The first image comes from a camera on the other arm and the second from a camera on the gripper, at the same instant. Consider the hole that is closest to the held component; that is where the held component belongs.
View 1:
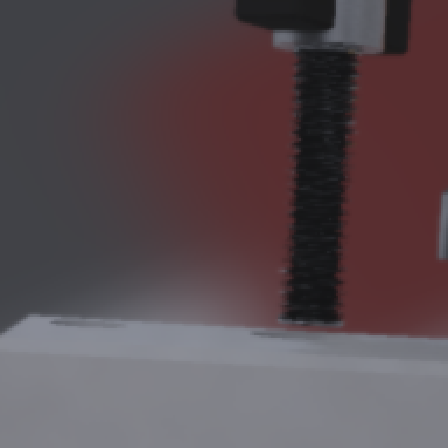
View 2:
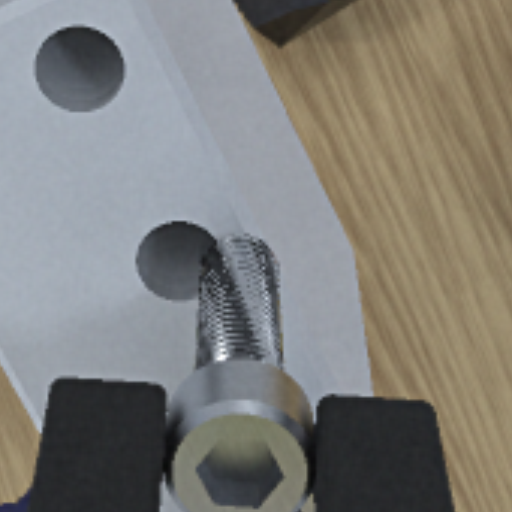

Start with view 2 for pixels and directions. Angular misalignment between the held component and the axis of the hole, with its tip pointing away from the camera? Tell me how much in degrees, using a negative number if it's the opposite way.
0

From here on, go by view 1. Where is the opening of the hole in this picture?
[288, 335]

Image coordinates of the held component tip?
[310, 323]

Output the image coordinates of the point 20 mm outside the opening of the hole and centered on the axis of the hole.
[299, 152]

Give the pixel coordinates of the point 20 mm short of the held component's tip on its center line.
[321, 146]

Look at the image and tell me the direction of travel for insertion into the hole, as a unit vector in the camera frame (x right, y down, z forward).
[-0.06, 1.00, 0.06]

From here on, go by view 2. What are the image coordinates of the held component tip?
[239, 269]

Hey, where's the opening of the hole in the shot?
[179, 261]

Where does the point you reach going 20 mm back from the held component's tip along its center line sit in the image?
[239, 363]

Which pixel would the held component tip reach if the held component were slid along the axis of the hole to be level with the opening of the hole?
[239, 264]

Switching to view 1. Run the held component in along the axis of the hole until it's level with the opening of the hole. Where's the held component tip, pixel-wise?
[310, 332]
